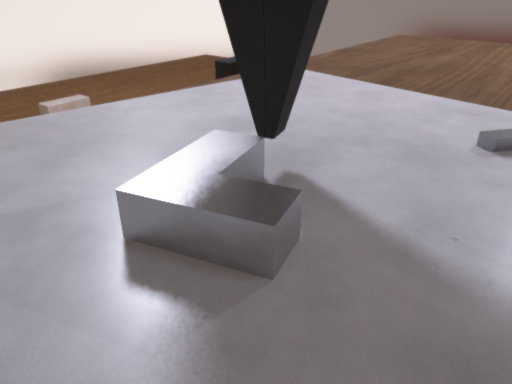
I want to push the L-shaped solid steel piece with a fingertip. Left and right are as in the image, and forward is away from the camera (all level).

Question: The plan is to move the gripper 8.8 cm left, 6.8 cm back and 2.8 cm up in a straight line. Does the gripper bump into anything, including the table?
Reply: Yes
